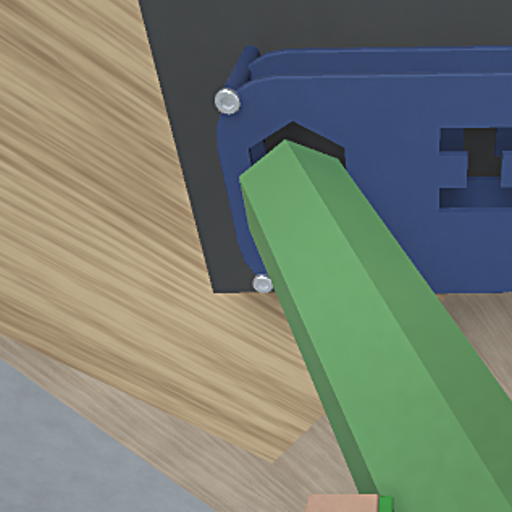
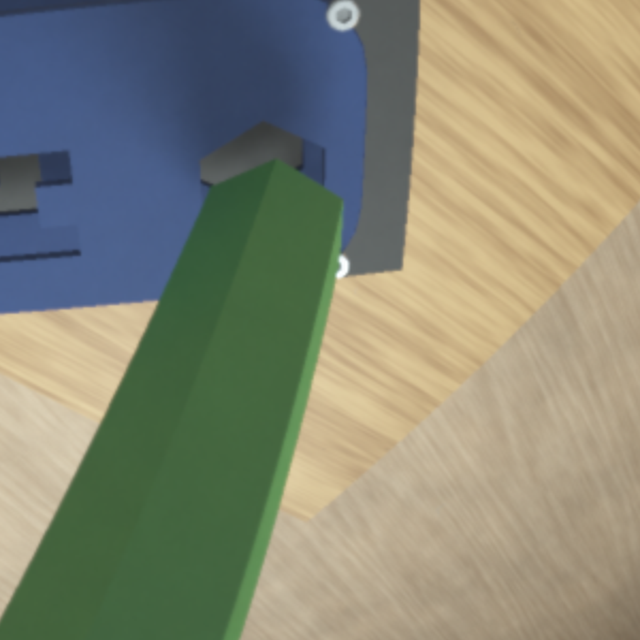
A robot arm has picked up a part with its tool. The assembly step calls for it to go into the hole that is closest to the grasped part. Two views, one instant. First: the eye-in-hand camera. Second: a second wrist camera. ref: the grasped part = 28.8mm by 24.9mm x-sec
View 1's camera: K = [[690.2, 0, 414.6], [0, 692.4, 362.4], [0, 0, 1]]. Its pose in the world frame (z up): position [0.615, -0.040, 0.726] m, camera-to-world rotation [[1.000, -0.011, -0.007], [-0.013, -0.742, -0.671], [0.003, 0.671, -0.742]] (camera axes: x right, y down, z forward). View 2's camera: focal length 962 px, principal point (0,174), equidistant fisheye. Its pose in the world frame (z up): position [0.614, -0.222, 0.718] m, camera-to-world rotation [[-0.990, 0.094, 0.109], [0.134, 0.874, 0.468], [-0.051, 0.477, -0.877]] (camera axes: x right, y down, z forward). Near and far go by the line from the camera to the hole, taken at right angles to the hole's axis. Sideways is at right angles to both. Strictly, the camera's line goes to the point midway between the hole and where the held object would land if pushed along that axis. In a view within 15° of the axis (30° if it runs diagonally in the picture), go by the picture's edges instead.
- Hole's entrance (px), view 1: (299,173)
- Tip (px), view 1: (293,194)
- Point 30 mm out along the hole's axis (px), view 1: (284,233)
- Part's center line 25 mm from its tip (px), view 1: (319,241)
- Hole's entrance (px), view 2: (263,186)
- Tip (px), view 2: (276,225)
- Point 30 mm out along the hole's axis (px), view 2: (295,272)
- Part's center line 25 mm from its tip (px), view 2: (249,306)
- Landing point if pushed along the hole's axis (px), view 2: (263,191)
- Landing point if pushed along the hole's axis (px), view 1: (299,170)
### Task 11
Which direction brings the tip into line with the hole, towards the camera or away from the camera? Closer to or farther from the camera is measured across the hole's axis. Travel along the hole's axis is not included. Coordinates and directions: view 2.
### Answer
Towards
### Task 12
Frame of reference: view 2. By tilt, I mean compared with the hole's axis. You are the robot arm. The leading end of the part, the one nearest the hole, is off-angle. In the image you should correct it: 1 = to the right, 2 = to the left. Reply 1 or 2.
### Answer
2
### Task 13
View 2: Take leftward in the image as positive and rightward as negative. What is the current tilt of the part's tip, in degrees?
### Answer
-21°
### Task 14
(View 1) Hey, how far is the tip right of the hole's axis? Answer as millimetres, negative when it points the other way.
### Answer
-0.3
